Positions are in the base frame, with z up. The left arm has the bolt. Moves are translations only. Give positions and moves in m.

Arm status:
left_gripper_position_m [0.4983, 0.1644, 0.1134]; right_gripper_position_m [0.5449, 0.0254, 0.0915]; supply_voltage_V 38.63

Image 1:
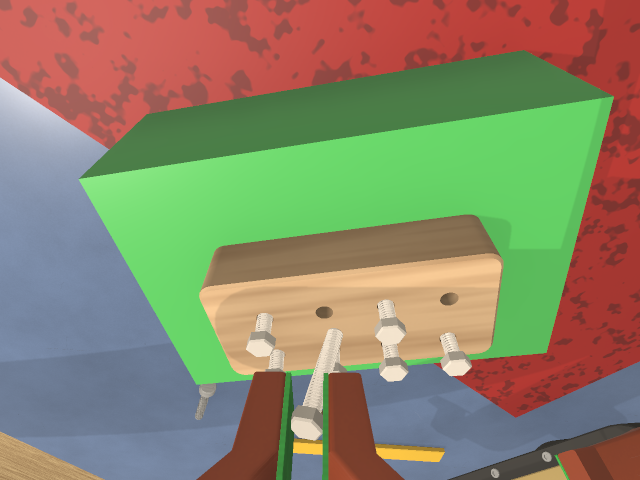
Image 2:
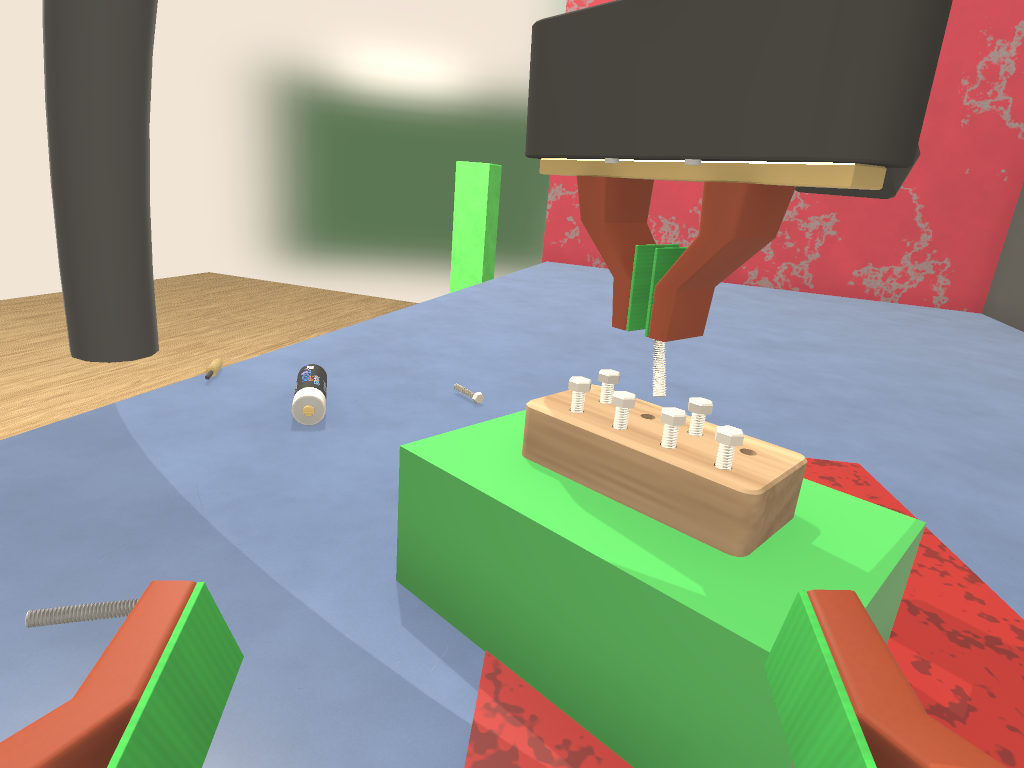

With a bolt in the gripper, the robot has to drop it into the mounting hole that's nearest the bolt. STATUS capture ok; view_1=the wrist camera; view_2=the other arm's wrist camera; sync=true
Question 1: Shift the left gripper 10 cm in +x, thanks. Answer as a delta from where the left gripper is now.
[0.1000, 0.0000, 0.0000]

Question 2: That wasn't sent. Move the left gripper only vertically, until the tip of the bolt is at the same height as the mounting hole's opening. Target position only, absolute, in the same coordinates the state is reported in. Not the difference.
[0.4983, 0.1644, 0.1044]
